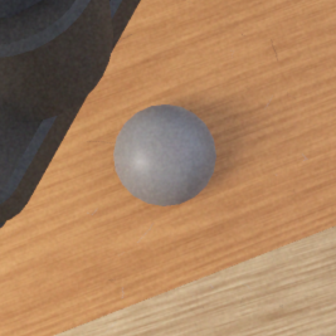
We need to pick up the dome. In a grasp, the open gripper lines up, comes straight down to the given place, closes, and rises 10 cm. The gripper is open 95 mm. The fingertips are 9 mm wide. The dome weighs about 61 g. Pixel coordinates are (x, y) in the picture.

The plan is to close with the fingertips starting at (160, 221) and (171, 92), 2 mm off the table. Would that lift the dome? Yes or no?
Yes
